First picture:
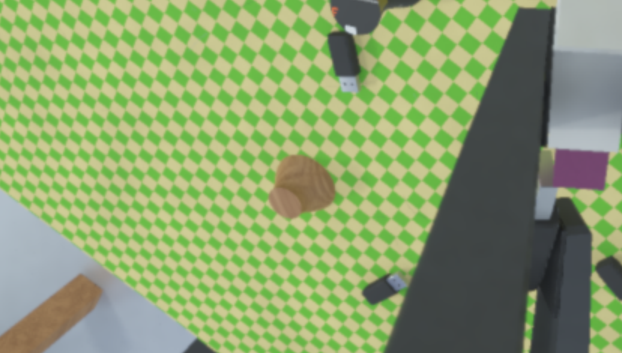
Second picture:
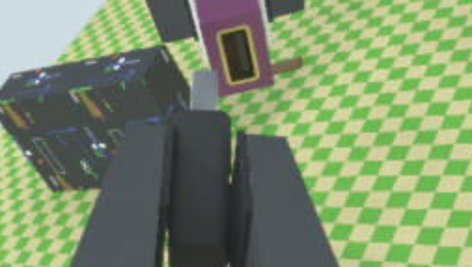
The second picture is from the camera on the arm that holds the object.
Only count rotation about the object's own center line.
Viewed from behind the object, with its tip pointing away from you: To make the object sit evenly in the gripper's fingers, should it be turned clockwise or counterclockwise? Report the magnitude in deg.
Clockwise, 5°
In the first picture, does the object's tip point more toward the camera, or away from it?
Toward
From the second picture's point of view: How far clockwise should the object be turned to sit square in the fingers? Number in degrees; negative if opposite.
5
